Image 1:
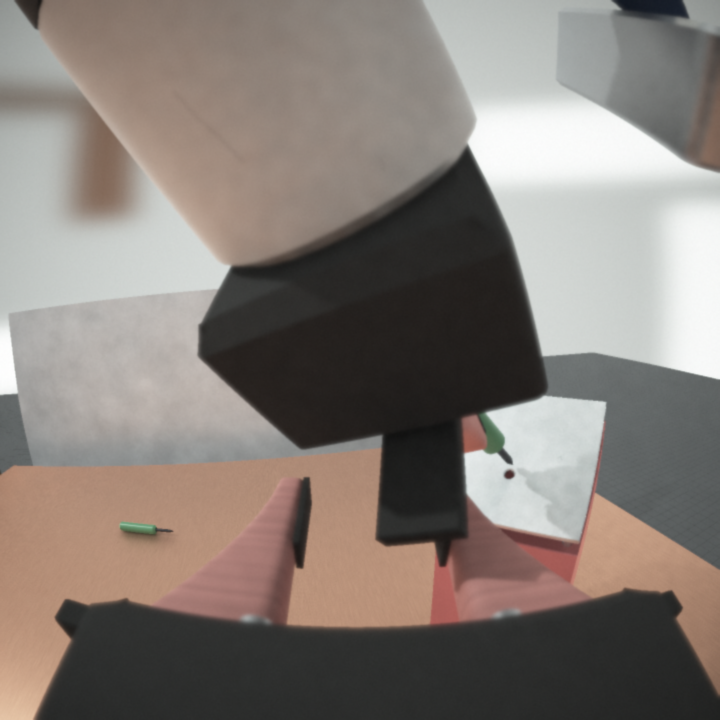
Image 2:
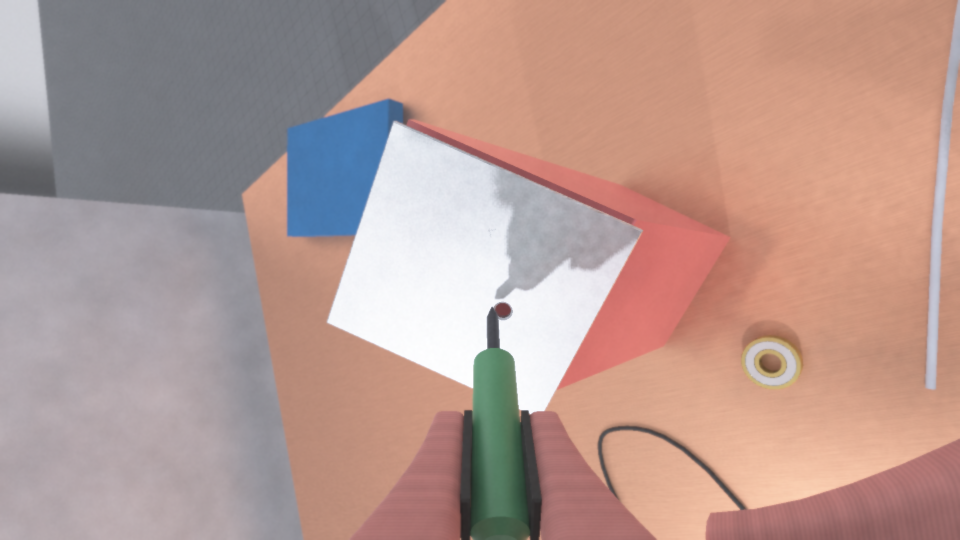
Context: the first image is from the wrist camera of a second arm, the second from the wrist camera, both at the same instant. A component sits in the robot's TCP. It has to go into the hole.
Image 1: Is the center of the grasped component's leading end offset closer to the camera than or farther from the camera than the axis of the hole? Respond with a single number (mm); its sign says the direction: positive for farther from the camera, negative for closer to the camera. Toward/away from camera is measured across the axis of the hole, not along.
3

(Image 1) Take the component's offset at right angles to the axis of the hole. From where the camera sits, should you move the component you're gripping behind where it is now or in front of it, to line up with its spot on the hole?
In front

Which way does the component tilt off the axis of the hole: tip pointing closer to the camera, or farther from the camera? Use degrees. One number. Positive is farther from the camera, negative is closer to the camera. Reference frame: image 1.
8

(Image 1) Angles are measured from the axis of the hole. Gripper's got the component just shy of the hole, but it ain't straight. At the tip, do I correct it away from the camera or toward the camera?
Toward

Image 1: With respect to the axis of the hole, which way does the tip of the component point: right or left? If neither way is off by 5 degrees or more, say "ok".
right
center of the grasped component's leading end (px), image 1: (512, 464)
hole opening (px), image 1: (509, 473)
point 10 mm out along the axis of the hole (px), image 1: (507, 461)
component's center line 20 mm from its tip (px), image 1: (496, 446)
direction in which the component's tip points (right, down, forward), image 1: [0.62, 0.56, 0.55]
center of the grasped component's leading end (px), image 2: (492, 307)
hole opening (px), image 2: (502, 311)
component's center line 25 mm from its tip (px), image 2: (494, 367)
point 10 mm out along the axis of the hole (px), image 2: (499, 324)
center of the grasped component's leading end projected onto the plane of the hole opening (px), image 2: (493, 303)
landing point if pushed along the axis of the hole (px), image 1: (513, 467)

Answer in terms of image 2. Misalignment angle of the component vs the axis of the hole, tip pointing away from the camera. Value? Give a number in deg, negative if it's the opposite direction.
-13

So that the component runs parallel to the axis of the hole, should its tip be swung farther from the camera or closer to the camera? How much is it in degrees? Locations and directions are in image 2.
13 degrees farther
